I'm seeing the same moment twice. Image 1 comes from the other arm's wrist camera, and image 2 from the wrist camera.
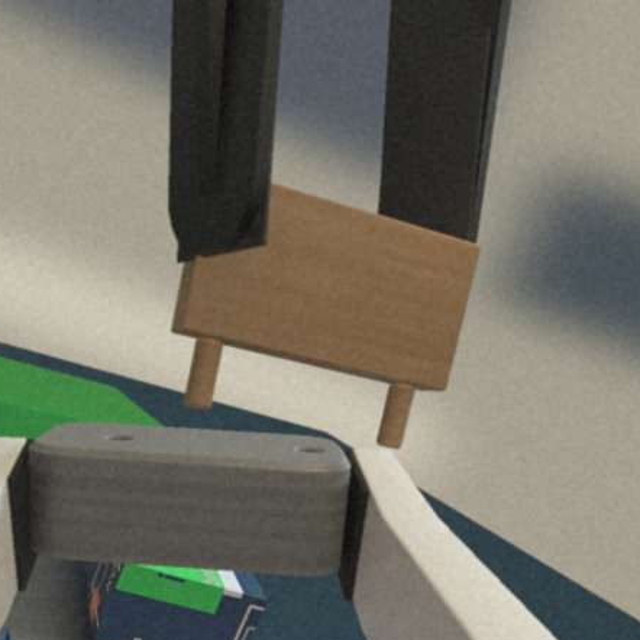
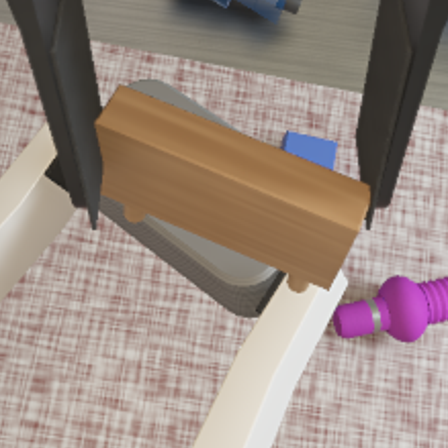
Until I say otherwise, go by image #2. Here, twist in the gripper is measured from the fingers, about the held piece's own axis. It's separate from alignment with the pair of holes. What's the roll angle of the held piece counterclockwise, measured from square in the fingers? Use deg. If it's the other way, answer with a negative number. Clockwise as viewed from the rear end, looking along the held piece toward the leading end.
-23
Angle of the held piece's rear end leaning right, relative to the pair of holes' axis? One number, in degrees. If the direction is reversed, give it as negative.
12
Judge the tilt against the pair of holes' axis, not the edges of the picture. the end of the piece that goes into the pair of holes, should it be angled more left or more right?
right
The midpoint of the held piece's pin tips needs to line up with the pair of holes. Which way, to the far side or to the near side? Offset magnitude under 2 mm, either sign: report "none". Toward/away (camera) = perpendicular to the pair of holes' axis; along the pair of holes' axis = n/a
far side
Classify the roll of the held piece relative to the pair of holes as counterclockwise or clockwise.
counterclockwise
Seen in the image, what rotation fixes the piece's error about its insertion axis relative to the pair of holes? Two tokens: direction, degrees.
clockwise 18
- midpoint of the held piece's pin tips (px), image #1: (295, 428)
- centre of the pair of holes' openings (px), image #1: (213, 443)
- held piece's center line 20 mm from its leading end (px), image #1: (322, 307)
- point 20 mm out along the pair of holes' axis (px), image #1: (219, 330)
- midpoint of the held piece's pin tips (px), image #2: (215, 248)
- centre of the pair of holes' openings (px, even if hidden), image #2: (201, 185)
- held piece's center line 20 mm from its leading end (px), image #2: (225, 198)
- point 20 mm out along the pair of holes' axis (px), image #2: (188, 135)
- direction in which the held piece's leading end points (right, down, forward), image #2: [-0.11, 0.54, 0.83]
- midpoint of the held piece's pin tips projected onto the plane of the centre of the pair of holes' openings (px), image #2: (218, 259)
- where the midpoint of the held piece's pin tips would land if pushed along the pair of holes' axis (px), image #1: (293, 460)
